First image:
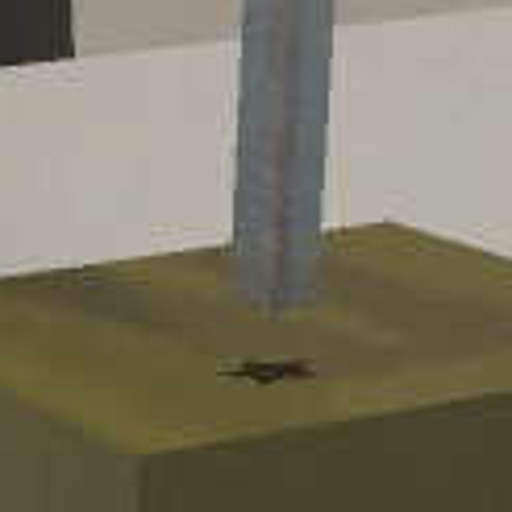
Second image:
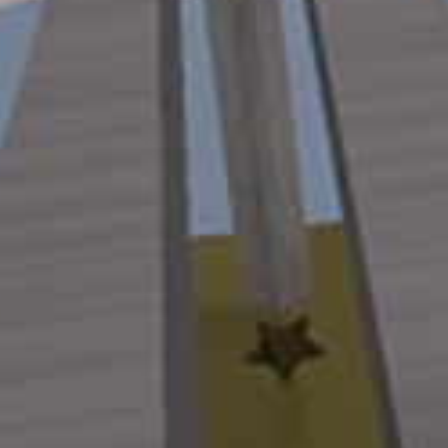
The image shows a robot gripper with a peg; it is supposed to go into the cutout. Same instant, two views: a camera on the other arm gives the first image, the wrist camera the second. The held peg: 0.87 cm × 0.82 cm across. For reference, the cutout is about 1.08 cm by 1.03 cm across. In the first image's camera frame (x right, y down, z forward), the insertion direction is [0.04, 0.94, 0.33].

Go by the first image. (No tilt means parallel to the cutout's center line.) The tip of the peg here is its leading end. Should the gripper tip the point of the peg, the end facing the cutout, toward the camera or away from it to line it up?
Toward the camera
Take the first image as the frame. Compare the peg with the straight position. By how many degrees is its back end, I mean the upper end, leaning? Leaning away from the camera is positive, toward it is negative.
-7.9°
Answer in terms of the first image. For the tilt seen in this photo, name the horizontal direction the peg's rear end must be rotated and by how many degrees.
Left, 4.5°
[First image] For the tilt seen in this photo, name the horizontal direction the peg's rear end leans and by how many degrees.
Right, 4.5°
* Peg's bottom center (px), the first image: (273, 302)
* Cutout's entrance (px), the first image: (270, 371)
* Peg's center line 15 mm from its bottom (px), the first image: (281, 158)
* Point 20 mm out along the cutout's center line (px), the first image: (265, 174)
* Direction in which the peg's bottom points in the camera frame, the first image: [-0.04, 0.89, 0.46]
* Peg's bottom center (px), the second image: (277, 294)
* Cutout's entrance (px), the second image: (283, 346)
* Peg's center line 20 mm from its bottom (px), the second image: (259, 144)
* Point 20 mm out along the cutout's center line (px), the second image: (266, 216)
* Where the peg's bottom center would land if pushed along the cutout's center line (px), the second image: (283, 340)
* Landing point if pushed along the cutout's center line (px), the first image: (275, 373)
